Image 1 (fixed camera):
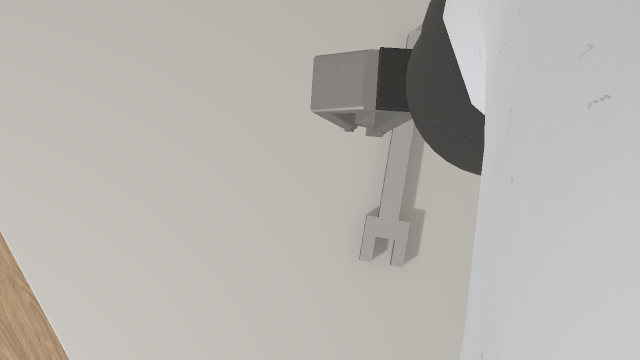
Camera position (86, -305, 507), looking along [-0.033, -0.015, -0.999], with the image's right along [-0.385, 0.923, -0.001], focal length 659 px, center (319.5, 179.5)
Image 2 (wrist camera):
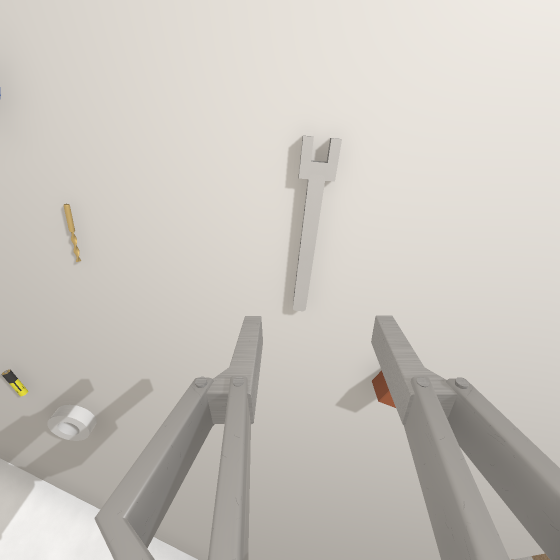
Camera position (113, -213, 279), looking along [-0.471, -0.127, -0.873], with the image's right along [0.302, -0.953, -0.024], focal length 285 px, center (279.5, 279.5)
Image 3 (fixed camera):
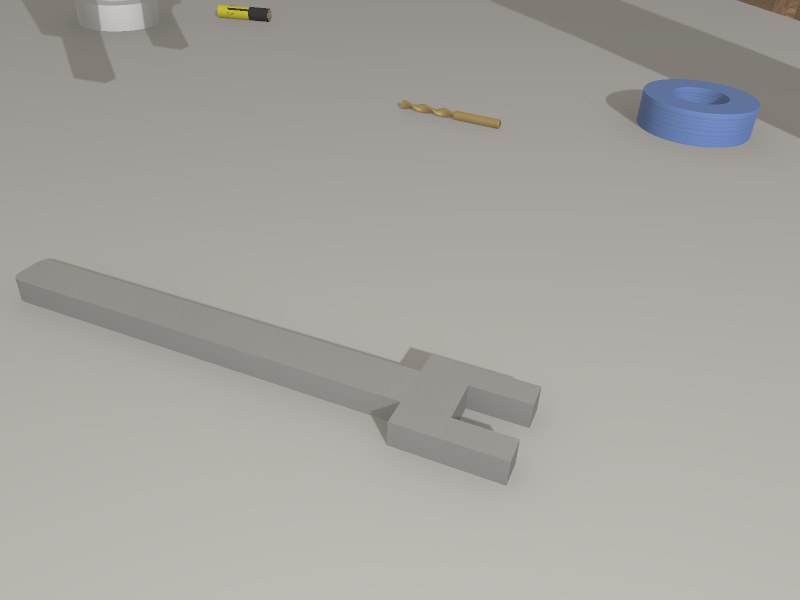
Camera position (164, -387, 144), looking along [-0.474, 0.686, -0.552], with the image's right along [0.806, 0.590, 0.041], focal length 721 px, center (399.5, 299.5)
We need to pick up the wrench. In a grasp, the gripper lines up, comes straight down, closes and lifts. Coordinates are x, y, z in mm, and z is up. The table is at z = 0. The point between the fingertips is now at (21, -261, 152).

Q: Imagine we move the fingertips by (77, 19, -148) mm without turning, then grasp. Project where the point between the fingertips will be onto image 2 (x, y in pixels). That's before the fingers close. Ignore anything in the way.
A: (313, 151)

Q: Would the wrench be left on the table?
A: No

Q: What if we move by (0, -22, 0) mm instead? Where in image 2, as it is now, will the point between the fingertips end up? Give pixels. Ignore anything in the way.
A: (352, 339)

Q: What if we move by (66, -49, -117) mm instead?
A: (389, 195)

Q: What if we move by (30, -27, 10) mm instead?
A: (393, 310)

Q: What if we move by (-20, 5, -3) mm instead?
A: (296, 349)

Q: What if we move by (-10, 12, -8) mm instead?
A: (291, 329)

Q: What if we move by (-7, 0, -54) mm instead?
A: (307, 290)

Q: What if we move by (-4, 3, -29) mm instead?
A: (306, 304)

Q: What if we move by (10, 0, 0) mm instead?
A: (324, 315)
